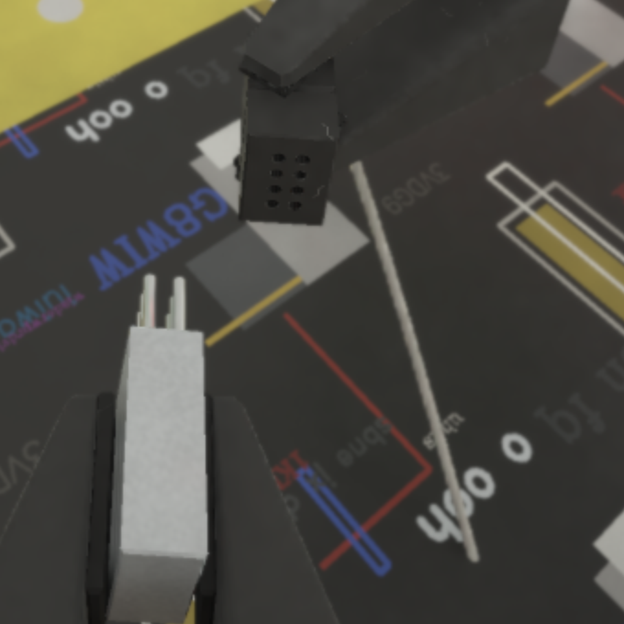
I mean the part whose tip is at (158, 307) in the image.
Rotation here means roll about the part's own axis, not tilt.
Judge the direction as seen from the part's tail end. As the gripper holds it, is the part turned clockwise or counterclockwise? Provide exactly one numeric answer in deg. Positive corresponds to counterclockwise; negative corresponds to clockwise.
-6.5
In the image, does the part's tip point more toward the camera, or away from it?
Away
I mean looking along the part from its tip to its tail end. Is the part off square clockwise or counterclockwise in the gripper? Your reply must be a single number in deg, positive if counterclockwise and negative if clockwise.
6.5
